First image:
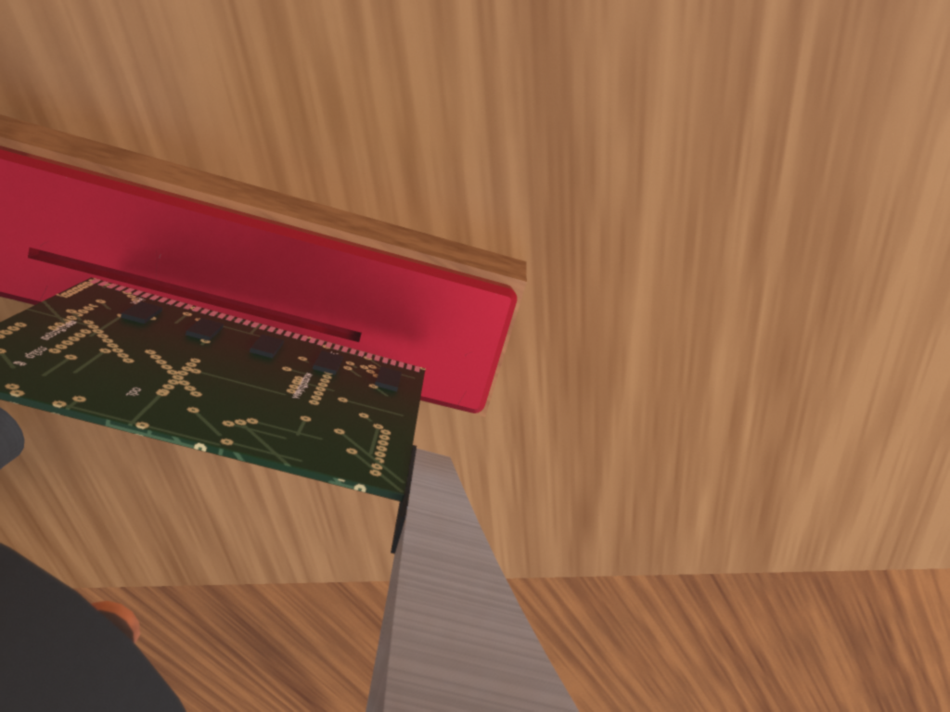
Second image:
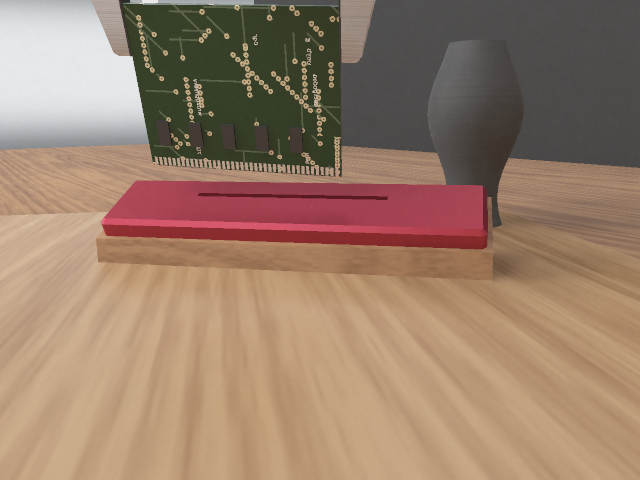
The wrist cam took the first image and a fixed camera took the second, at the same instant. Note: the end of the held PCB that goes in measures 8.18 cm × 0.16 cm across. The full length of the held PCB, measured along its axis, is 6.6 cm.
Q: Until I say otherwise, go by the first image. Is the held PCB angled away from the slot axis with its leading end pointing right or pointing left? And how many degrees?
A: Right, 4 degrees
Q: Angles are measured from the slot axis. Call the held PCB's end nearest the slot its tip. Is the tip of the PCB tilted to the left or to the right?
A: The tip is tilted to the right.
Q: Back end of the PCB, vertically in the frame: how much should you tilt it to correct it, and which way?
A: 2°, up
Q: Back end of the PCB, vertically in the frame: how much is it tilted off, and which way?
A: 2°, down
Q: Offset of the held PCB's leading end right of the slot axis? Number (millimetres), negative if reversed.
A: 17
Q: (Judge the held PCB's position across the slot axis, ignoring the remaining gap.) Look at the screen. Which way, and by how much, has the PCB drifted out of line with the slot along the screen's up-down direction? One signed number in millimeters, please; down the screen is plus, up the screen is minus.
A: +5 mm
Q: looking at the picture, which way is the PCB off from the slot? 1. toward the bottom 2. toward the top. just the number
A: 1
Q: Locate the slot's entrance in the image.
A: (199, 296)
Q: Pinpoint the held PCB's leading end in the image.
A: (261, 326)
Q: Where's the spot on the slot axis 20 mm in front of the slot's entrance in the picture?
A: (177, 313)
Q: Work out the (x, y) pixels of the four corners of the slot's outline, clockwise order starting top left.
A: (32, 247), (358, 331), (356, 341), (31, 258)
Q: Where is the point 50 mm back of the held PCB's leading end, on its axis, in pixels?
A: (193, 402)
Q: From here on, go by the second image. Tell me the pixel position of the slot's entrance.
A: (289, 196)
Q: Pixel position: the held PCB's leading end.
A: (245, 170)
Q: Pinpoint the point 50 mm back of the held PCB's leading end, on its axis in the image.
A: (232, 48)
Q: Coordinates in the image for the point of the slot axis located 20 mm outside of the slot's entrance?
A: (283, 153)
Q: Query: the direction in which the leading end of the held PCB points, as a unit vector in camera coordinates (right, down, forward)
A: [0.03, 0.84, 0.54]
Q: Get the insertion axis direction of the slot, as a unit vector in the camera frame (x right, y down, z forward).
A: [0.10, 0.81, 0.58]
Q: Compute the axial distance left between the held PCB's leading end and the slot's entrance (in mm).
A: 12 mm
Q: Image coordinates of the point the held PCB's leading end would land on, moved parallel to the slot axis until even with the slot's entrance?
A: (249, 195)
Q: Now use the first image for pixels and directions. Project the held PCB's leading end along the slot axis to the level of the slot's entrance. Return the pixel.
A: (269, 315)
